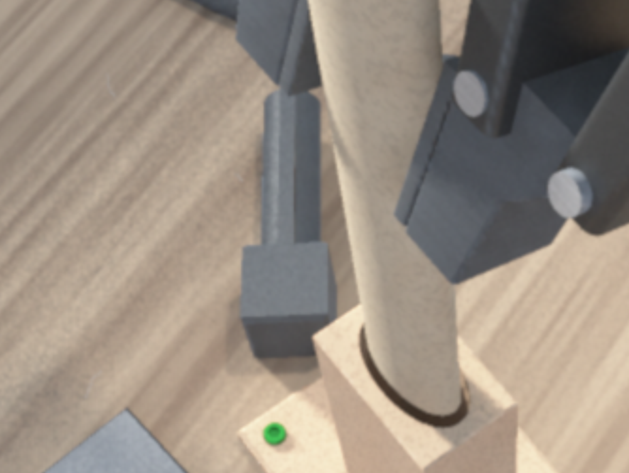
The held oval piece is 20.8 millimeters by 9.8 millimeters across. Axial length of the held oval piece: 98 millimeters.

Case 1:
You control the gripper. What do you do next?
It's lined up and straight, so push it straight in.
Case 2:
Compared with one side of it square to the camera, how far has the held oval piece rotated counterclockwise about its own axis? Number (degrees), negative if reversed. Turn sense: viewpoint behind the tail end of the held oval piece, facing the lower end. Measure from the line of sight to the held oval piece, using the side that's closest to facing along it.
31
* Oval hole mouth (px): (414, 369)
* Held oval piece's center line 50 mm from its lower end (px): (392, 185)
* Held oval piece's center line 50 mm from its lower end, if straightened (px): (390, 186)
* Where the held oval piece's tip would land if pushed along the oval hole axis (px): (413, 369)
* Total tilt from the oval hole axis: 0°
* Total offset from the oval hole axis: 0.0 mm
